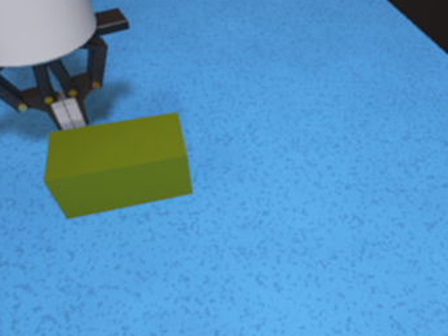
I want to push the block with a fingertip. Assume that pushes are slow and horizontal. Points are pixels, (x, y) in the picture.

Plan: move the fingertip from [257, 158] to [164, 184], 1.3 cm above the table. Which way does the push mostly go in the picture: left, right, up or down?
left

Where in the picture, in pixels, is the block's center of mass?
[123, 164]

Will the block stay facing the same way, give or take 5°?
No.
